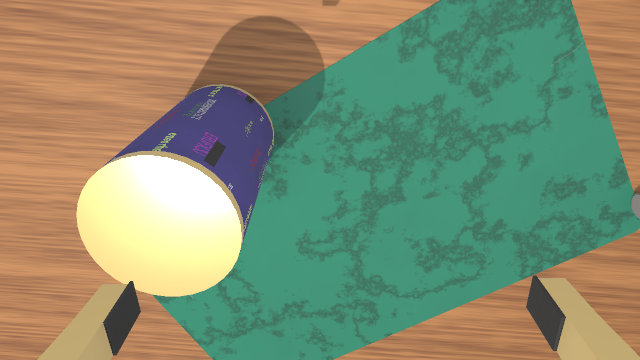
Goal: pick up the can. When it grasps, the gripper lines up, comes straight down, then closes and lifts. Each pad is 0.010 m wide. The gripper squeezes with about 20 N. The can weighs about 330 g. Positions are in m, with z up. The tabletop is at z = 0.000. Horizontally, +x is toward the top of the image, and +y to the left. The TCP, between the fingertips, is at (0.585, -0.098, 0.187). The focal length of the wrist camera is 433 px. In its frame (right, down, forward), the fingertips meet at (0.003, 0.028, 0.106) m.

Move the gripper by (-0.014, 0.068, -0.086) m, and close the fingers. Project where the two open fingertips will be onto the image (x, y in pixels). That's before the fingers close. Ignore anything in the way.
(65, 192) and (281, 188)

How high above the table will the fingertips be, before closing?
0.101 m

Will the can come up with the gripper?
Yes.

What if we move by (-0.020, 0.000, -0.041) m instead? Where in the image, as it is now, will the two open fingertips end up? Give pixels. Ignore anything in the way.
(191, 264) and (466, 260)

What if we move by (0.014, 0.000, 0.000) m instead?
(127, 249) and (541, 243)

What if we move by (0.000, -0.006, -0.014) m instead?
(179, 262) and (529, 257)
